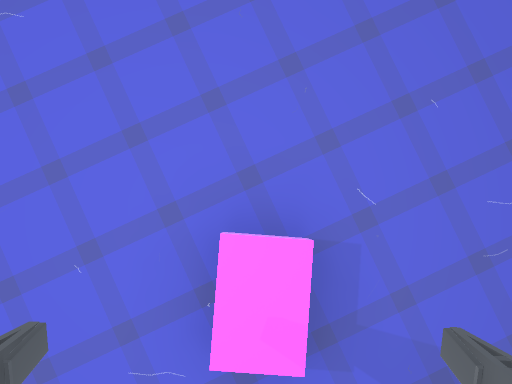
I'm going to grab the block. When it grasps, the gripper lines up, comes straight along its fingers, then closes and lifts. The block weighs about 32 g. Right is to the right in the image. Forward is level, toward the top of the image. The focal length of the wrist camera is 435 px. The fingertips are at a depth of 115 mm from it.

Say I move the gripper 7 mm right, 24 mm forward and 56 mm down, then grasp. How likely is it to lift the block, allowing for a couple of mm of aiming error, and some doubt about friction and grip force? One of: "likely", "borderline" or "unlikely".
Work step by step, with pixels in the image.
Open fingertips: (133, 236) and (394, 241)
Their height above the table: 15 mm
Way in: clear.
The fingers overlap it by 5 mm from their tips.
Width at the pads: 36 mm
Once gripped, the pads press on it head-on.
Weight: about 32 g
Center of mass: (261, 300)
The pads can hold that.
Answer: likely

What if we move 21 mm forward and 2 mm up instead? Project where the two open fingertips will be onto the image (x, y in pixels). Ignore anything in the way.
(46, 256) and (442, 262)

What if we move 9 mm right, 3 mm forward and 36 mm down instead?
(123, 297) and (420, 302)

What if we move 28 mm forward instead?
(51, 228) and (438, 234)

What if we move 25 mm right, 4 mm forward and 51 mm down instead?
(176, 287) and (446, 291)
